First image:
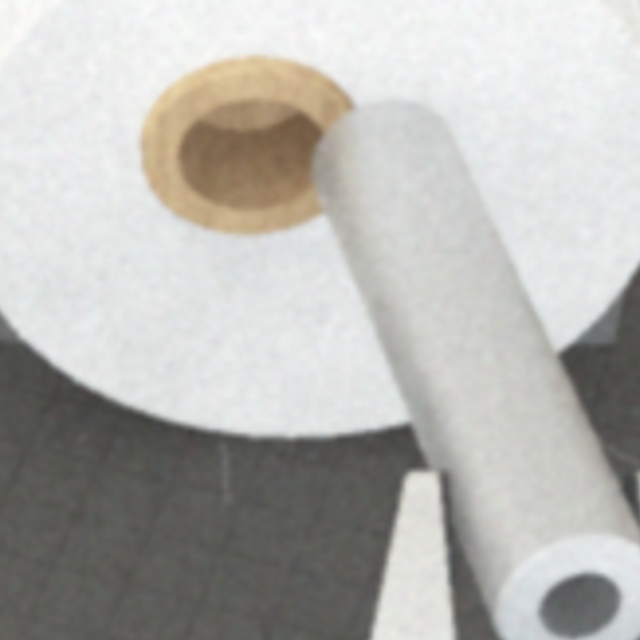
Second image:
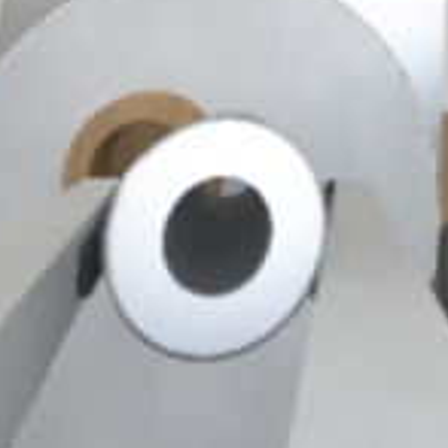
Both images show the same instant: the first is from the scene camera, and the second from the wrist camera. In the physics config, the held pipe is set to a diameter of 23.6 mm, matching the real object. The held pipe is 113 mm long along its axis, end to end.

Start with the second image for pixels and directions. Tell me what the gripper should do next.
Tilt the held pipe's rear end 9° to the left and 8° toward the bottom of the picture, pivoting on its leading end. Move the held pipe 20 mm to the left and 3 mm toward the bottom of the picture. Then slide it straight in.
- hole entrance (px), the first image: (252, 155)
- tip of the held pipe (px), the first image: (384, 162)
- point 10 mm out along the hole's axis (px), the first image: (256, 196)
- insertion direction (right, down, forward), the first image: [-0.02, -0.66, 0.75]
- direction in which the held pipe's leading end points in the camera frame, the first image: [-0.17, -0.54, 0.83]
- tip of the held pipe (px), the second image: (229, 166)
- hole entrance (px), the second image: (141, 176)
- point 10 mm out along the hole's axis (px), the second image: (128, 186)
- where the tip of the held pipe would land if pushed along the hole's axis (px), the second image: (233, 161)
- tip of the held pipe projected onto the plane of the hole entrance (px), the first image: (381, 140)
